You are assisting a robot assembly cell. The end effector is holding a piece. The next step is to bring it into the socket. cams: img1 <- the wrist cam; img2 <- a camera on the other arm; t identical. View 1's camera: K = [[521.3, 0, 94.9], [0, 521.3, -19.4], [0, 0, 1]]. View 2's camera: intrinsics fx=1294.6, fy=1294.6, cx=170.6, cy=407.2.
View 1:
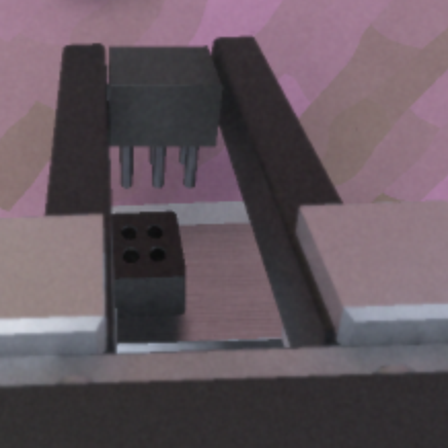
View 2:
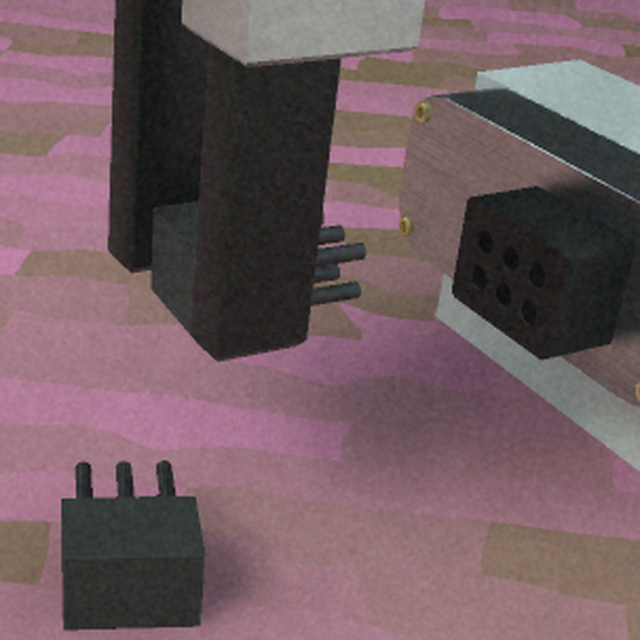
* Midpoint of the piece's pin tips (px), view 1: x=156, y=172
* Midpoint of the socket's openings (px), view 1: x=130, y=243
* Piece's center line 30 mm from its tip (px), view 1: x=161, y=75
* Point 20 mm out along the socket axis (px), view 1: x=128, y=194
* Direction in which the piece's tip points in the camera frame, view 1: [0.01, 0.92, 0.40]
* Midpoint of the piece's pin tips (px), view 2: x=338, y=252
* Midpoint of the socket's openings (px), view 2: x=505, y=277
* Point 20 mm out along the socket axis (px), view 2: x=423, y=293
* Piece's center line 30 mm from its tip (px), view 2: x=194, y=274
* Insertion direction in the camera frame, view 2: [0.90, -0.20, 0.38]
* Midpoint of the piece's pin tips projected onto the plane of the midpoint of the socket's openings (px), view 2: x=489, y=225
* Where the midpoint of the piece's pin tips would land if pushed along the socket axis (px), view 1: x=157, y=266
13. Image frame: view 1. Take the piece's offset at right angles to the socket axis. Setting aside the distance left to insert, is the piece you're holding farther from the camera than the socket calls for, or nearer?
Nearer
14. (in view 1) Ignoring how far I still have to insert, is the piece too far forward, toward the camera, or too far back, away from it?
It's too far forward.
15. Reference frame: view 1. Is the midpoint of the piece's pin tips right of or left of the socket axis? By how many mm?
Right, 7.9 mm
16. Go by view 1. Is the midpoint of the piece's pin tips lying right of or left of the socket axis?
Right
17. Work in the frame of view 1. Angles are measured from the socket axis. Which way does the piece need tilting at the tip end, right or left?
Right
